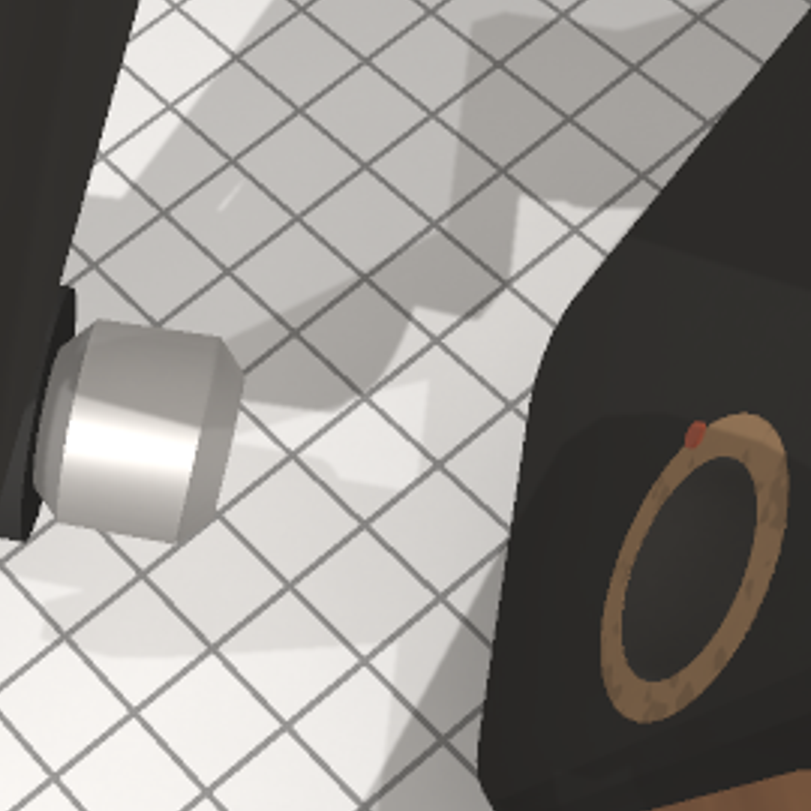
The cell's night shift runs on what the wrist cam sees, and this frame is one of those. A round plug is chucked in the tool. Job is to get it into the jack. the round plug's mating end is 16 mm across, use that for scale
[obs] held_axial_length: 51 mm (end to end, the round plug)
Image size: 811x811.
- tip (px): (227, 448)
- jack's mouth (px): (683, 570)
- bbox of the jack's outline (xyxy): [621, 456, 757, 681]
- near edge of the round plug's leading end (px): (230, 447)
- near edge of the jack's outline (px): (742, 584)
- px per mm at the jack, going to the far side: 6.6
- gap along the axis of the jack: 33.0 mm
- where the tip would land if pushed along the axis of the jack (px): (683, 542)
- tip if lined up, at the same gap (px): (222, 473)
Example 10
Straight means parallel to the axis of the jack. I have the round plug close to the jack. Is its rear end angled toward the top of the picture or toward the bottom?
Bottom
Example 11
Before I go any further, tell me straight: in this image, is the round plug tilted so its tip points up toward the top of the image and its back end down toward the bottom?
Yes
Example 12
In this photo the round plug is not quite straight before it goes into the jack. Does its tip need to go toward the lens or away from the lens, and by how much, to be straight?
Away from the lens, 2.4°
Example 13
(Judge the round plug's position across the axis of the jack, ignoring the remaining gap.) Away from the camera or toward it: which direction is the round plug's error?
Away from the camera.
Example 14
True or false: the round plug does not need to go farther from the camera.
True
